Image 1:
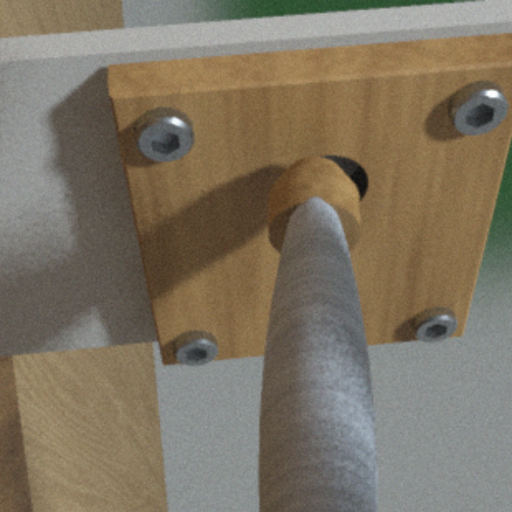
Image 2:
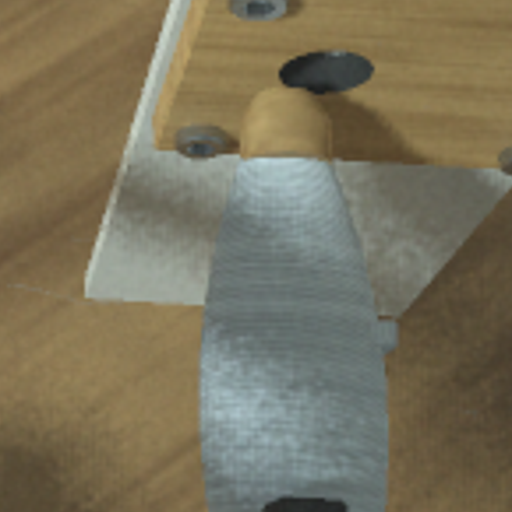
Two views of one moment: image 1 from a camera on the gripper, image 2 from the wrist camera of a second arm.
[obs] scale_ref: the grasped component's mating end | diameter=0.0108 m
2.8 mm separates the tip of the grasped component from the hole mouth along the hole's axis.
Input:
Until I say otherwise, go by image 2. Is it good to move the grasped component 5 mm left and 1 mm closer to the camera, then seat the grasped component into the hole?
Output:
Not yet. That move goes the wrong way. Swing the grasped component's tail end 7 degrees closer to the camera, pivoting on its tip. Shift the grasped component 5 mm right and 1 mm closer to the camera. Then push it straight in.
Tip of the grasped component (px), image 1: (313, 178)
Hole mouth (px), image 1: (325, 188)
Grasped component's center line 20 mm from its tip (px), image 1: (315, 311)
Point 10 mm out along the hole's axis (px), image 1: (336, 248)
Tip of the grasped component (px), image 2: (284, 97)
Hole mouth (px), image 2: (325, 72)
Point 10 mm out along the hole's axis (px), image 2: (330, 146)
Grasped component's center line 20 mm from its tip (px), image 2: (288, 256)
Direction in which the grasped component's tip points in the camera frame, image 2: [0.05, -0.94, 0.33]
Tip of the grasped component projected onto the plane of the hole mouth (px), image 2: (283, 77)
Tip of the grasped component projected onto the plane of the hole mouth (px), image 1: (310, 161)
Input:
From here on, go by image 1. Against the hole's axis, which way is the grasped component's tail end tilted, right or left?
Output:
Left
